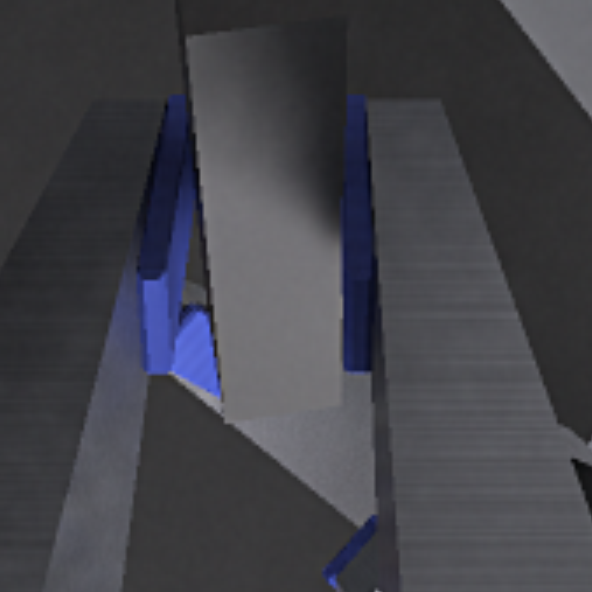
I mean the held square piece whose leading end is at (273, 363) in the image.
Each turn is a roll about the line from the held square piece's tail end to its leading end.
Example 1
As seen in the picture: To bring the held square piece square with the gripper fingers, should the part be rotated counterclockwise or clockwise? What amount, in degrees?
10° clockwise

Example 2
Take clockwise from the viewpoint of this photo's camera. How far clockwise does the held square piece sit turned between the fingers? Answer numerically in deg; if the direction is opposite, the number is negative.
-10
